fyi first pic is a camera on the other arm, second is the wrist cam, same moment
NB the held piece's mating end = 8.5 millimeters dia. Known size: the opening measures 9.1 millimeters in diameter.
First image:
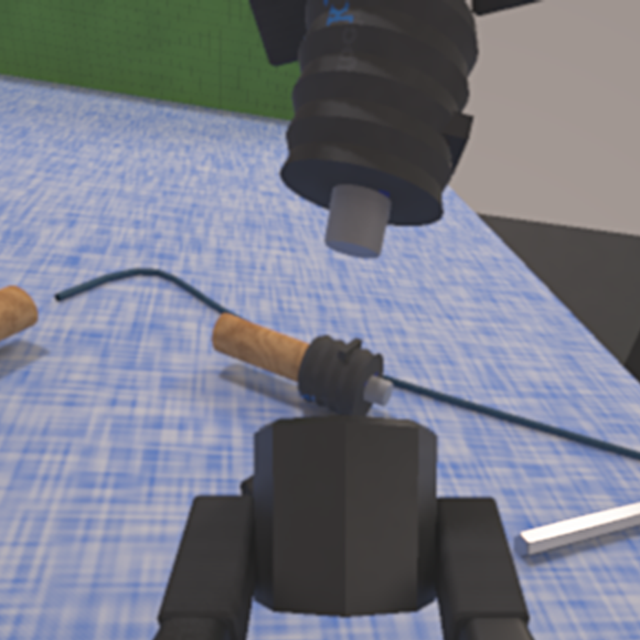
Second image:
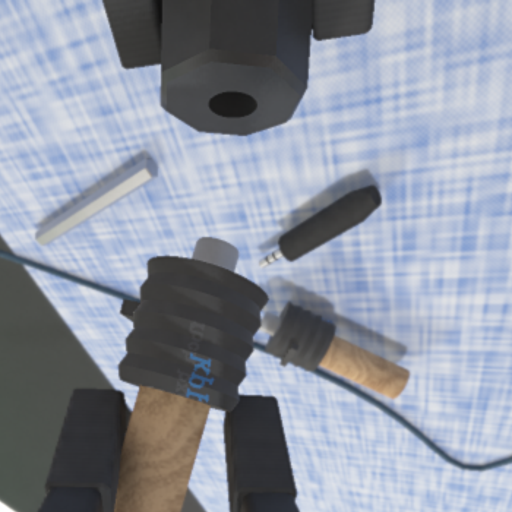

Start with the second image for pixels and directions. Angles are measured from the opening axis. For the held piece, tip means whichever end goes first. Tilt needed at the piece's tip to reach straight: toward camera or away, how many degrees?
Toward, 7°
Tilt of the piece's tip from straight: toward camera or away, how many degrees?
Away, 7°
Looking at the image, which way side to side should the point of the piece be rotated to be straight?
Left
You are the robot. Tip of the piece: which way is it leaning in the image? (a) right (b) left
a
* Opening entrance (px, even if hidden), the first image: (343, 427)
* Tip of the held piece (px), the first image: (352, 250)
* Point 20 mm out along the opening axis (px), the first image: (344, 292)
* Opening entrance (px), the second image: (232, 105)
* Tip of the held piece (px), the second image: (218, 247)
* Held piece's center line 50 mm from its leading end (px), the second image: (145, 499)
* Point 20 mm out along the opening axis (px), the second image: (227, 219)
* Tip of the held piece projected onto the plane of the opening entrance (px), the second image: (224, 101)
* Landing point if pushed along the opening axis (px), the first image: (351, 426)
